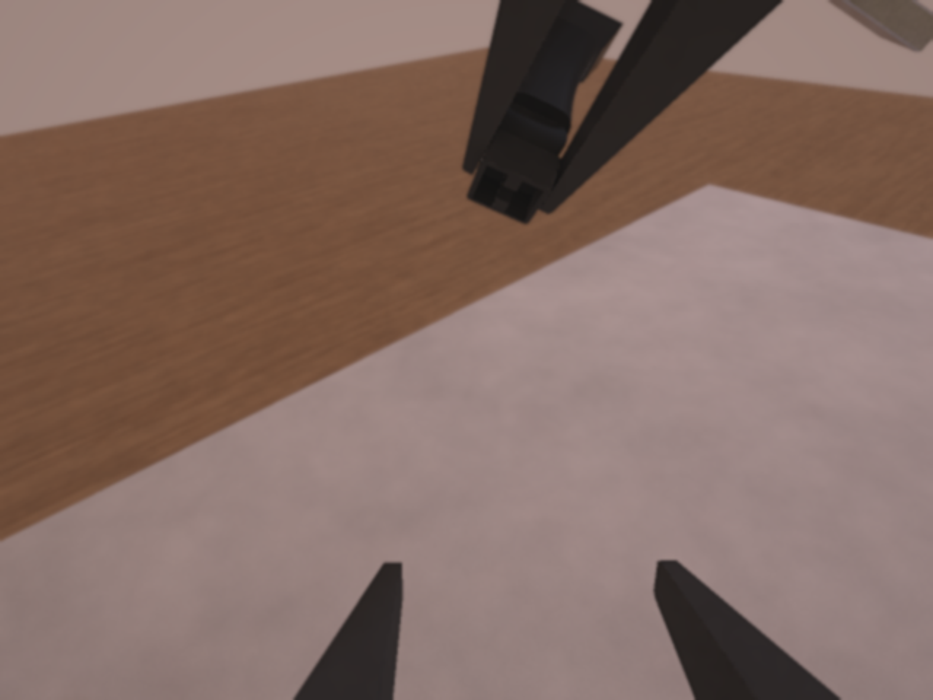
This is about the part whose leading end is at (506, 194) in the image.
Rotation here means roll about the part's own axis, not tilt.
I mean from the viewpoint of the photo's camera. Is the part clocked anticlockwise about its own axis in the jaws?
Yes

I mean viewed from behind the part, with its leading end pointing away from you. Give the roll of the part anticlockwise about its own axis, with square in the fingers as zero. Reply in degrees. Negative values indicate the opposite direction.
-5
